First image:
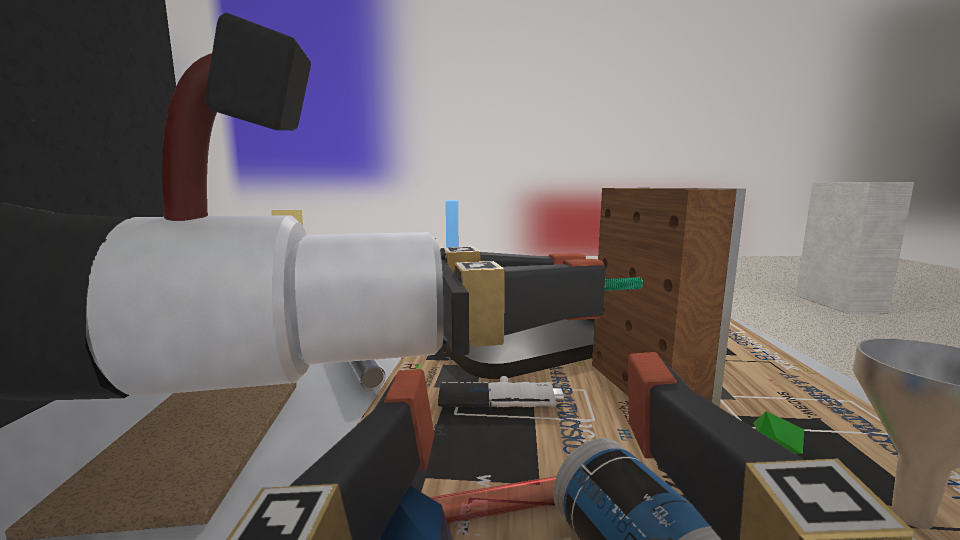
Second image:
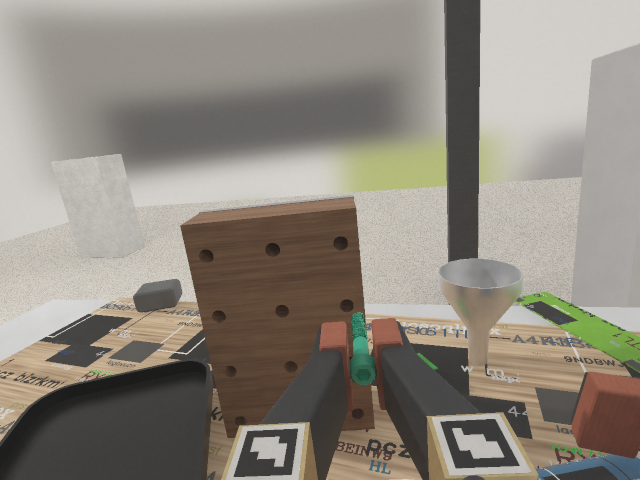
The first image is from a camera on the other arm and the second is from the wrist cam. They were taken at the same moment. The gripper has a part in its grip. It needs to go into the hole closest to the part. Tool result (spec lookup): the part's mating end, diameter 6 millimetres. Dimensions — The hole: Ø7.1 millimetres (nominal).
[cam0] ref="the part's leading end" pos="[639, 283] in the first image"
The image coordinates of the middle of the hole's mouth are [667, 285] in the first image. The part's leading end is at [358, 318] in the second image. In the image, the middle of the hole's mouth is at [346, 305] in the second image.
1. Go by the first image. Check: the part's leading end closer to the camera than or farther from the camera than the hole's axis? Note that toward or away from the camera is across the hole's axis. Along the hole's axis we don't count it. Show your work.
The first image: tip at [639, 283], hole at [667, 285]
The second image: tip at [358, 318], hole at [346, 305]
Let g be the gap along the axis, d the offset away from the first image's camera, and s the offset downward in the first image
s ≈ -2.0 mm
In the first image it looks 12.6 mm out along the axis: 0.81 g + 0.59 d = 12.6
In the second image it looks 4.6 mm across the axis (right is positive): -0.96 d + 0.28 s = 4.6
Solving: g = 19.5 mm, d = -5.4 mm
Final answer: Closer
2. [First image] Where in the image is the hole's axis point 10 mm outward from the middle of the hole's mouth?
[650, 286]
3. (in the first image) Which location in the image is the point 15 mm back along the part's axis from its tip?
[612, 284]
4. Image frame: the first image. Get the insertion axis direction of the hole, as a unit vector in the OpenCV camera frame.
[0.98, -0.04, 0.22]
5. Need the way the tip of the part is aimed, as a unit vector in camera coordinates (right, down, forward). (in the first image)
[0.98, -0.04, 0.20]
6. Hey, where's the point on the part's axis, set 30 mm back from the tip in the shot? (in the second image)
[361, 358]
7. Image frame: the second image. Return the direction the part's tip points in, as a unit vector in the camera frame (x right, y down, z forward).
[0.05, -0.29, 0.96]
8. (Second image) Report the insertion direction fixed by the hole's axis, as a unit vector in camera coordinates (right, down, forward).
[0.03, -0.29, 0.96]
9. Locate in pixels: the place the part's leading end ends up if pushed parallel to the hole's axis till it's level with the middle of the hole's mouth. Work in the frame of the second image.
[355, 298]
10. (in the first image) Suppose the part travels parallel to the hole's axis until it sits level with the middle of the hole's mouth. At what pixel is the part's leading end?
[674, 281]
